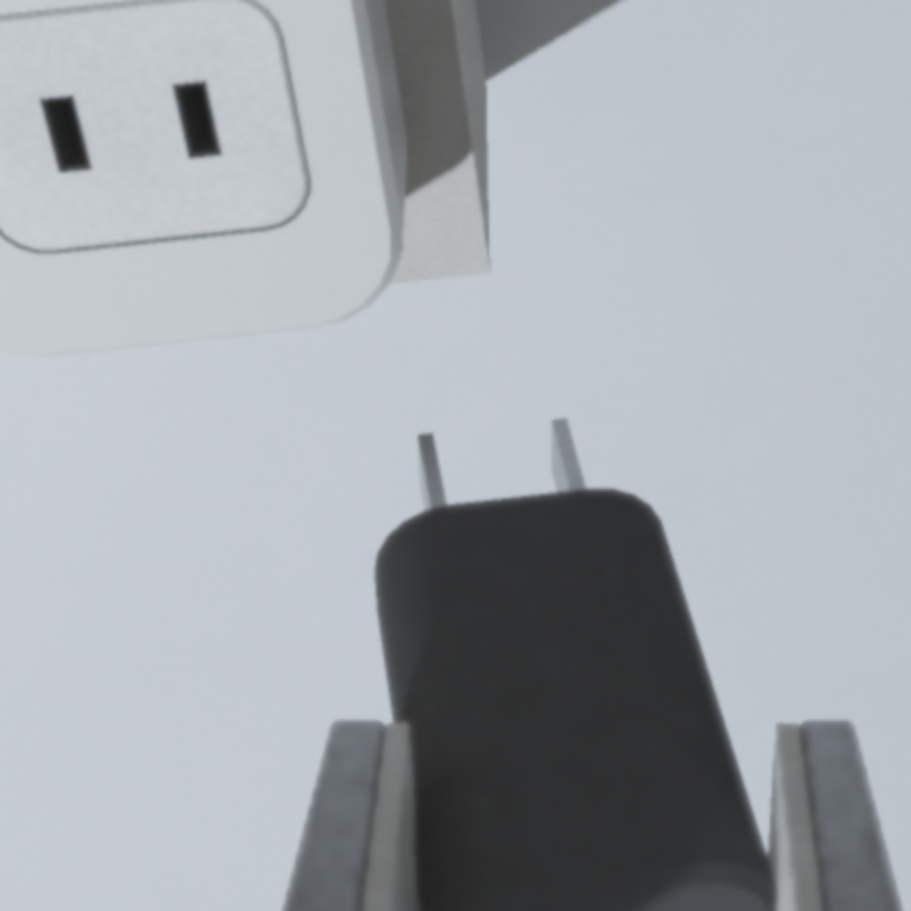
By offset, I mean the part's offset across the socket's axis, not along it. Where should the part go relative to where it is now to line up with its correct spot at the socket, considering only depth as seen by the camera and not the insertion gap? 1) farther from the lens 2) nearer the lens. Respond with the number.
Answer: 2
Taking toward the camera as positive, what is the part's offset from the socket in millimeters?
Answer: -18.4 mm
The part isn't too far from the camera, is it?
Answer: Yes, it is.
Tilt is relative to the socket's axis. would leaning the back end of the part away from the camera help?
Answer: no
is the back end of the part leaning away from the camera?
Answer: yes
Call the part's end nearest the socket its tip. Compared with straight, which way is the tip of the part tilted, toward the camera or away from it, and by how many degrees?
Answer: Toward the camera, 3°
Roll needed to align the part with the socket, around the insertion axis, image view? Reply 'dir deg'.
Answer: ccw 5
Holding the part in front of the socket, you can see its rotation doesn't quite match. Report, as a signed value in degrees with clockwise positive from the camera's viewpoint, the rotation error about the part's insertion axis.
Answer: +5 degrees
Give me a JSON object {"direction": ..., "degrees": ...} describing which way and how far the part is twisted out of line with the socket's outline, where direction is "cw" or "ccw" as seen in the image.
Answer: {"direction": "cw", "degrees": 5}
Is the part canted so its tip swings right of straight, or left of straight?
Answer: Left
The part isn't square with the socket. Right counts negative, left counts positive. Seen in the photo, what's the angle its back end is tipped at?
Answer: -8°
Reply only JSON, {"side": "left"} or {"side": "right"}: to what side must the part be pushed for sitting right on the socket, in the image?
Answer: {"side": "left"}
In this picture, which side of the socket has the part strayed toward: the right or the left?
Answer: It has strayed toward the right.
